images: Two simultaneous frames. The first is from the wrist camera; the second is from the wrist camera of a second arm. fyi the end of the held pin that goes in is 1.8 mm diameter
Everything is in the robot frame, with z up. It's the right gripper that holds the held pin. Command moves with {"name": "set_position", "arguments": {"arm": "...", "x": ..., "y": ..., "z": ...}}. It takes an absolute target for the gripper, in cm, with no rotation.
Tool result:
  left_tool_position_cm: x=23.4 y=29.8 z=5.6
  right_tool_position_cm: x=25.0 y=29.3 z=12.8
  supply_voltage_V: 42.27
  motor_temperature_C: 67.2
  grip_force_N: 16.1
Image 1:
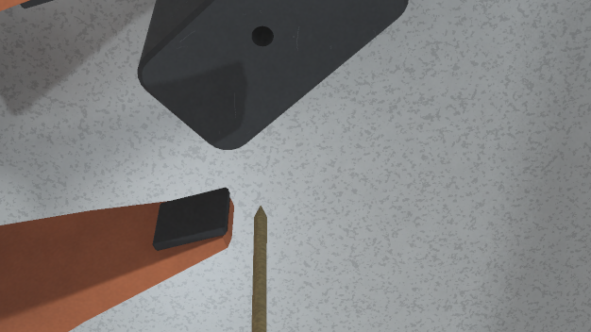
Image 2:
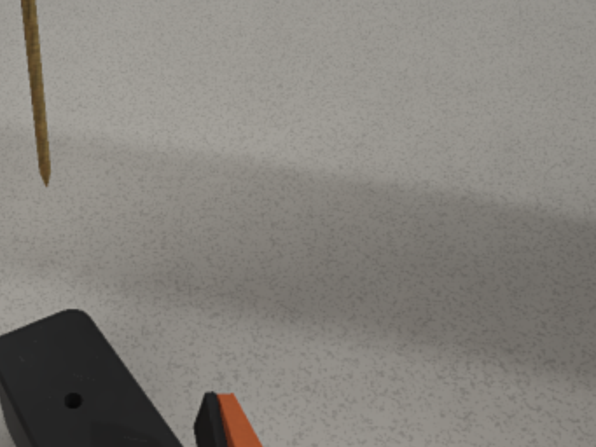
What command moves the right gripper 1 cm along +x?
{"name": "set_position", "arguments": {"arm": "right", "x": 26.0, "y": 29.3, "z": 12.8}}
